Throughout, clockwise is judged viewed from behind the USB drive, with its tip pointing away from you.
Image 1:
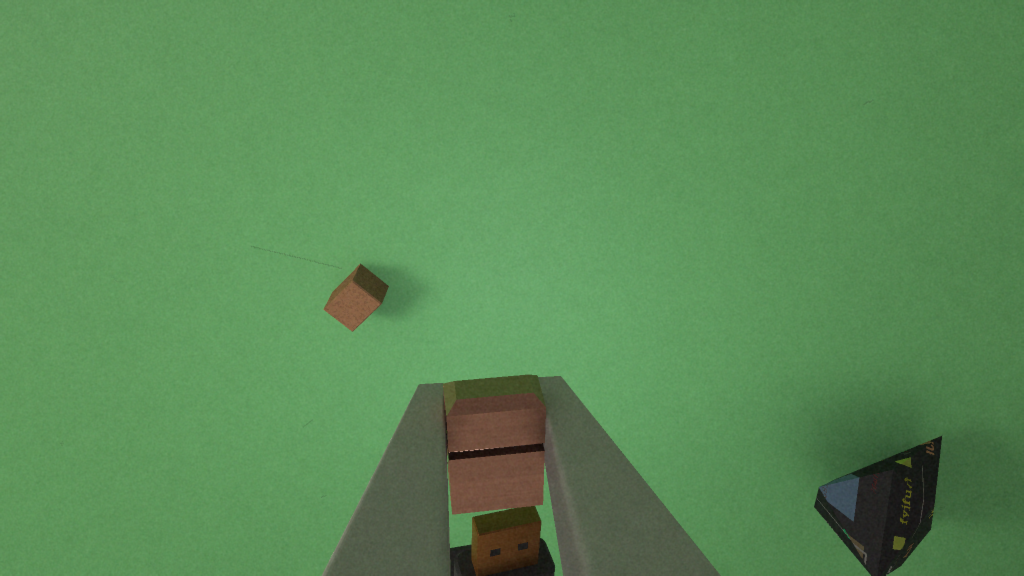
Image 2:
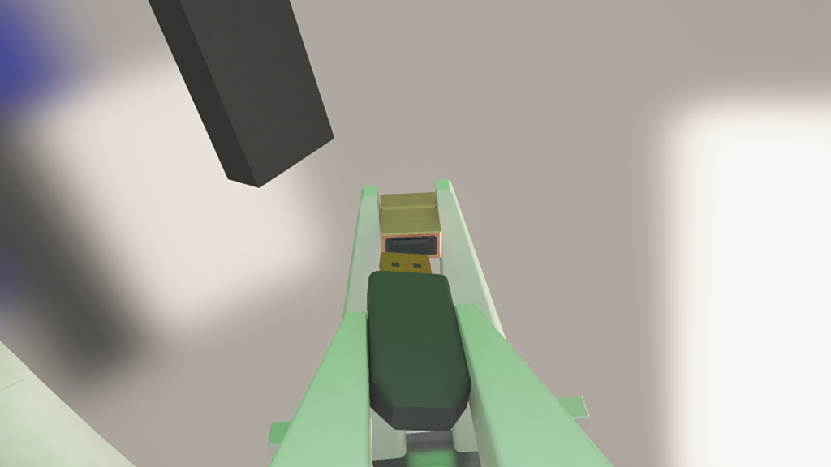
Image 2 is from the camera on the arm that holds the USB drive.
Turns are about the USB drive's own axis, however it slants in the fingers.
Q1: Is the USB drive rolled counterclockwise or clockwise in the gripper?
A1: clockwise
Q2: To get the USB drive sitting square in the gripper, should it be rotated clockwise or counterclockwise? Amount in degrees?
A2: 9° counterclockwise
